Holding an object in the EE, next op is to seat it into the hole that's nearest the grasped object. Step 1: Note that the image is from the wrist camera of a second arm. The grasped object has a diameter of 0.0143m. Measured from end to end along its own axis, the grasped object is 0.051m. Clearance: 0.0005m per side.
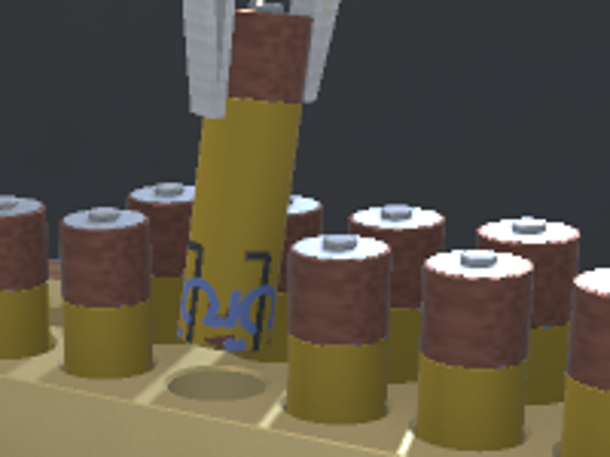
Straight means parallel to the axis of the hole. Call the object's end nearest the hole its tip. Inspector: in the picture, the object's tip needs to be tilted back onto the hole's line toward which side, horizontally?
Right
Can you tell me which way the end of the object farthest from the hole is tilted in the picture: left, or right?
Right
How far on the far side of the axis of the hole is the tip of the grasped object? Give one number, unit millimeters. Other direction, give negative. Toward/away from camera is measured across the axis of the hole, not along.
1.9
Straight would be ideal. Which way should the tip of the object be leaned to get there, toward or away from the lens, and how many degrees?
Away from the lens, 7°
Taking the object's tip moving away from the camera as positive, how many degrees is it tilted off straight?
-7°
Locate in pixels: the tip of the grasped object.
(223, 342)
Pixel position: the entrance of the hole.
(216, 382)
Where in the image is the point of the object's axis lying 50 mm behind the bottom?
(265, 11)
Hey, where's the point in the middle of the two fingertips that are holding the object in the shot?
(254, 106)
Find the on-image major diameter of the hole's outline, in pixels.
99 px
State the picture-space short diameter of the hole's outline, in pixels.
33 px
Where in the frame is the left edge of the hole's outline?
(167, 382)
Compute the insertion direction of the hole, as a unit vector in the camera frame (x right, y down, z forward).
[0.05, 0.95, 0.32]
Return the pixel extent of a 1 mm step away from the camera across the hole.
2.2
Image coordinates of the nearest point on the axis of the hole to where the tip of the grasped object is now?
(216, 346)
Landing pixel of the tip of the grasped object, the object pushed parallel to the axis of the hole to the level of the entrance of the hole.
(223, 378)
